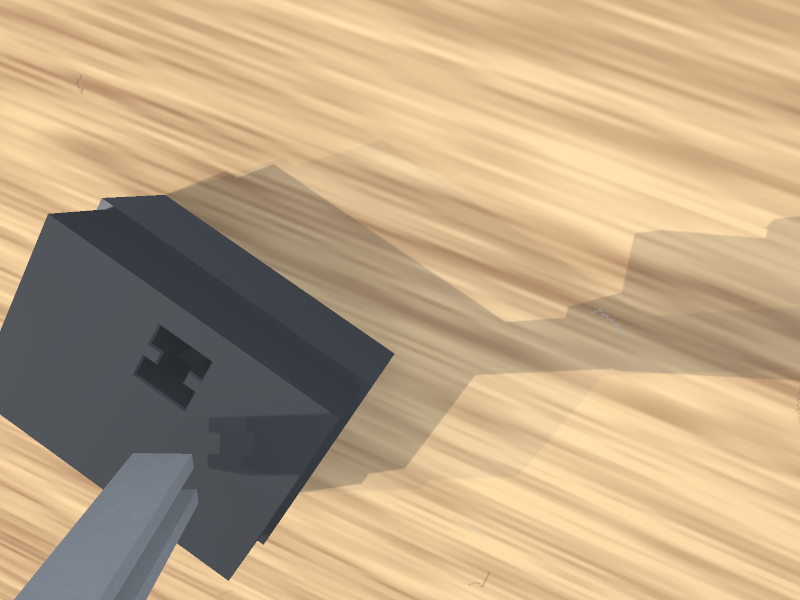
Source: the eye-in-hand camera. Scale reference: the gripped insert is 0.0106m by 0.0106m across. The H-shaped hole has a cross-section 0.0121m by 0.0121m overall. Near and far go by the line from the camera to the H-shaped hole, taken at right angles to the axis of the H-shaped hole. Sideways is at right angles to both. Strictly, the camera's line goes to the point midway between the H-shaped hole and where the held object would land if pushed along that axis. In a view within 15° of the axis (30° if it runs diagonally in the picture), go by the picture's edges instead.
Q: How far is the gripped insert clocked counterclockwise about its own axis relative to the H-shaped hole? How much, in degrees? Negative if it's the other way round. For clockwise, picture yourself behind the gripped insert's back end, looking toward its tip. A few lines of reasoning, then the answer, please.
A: Across its tip, its midline runs from [143, 475] to [192, 476]
Matched to the H-shaped hole, that would run from [145, 464] to [190, 487]
So it's rolled about 32° counterclockwise
So: 32
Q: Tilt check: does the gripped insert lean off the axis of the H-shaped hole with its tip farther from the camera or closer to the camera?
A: Farther
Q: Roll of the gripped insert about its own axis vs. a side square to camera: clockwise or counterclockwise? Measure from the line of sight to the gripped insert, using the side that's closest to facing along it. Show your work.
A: Across its tip, its midline runs from [143, 475] to [192, 476]
Square to the camera, that would run from [145, 463] to [190, 487]
So it's rolled about 34° counterclockwise
So: Counterclockwise
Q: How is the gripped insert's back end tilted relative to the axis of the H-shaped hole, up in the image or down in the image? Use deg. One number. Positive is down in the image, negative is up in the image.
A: 11
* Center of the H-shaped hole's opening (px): [172, 368]
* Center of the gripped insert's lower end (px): [168, 475]
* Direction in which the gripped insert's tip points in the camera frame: [0.02, -0.32, 0.95]
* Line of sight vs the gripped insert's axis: 42°
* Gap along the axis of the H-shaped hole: 8.7 mm
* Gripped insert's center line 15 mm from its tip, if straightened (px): [110, 525]
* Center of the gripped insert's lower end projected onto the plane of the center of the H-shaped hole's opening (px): [194, 453]
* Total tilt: 12°
